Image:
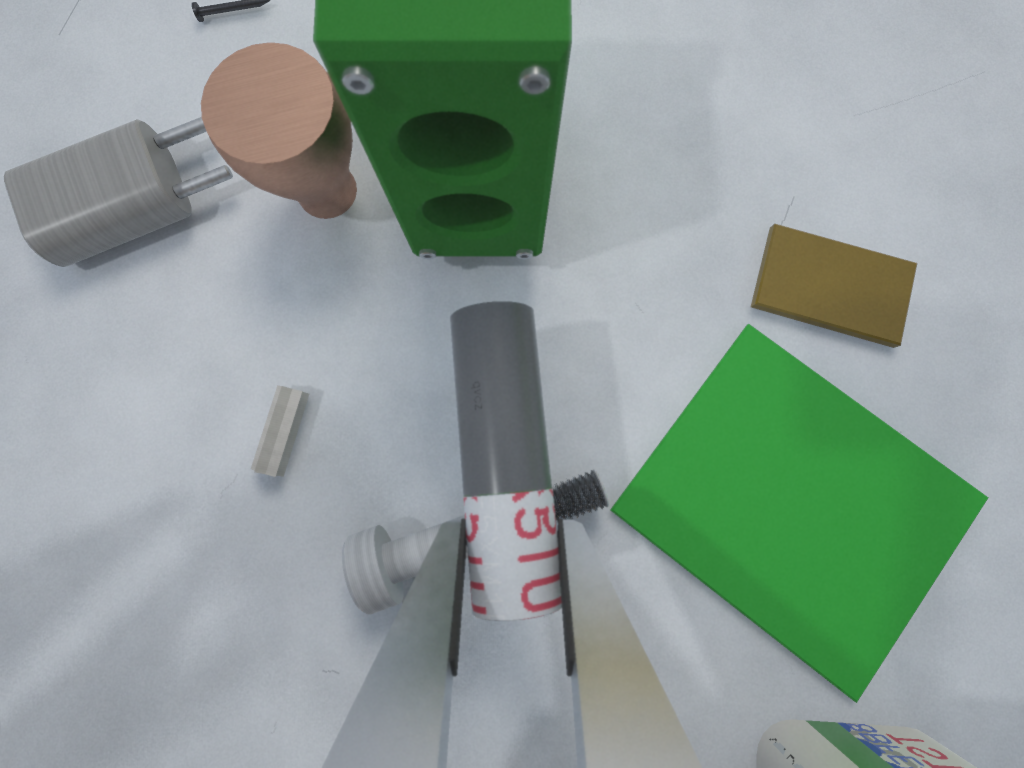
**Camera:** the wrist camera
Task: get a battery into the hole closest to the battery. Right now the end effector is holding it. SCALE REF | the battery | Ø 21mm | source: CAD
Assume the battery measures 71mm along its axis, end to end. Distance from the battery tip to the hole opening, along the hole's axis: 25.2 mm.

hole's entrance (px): (467, 218)
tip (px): (491, 314)
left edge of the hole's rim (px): (422, 217)
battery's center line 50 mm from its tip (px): (510, 519)
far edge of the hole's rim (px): (468, 237)
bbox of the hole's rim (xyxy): [421, 196, 513, 237]
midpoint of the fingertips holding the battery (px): (512, 527)
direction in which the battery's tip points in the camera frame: [-0.09, -0.98, 0.17]
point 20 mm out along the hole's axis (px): (467, 294)
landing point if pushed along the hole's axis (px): (492, 218)
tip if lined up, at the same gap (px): (466, 314)
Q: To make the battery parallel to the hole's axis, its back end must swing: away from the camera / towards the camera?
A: away
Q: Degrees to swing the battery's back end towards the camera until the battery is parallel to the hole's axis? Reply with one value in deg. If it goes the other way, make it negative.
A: -2
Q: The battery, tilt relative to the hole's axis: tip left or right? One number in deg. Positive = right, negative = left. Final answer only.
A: -5
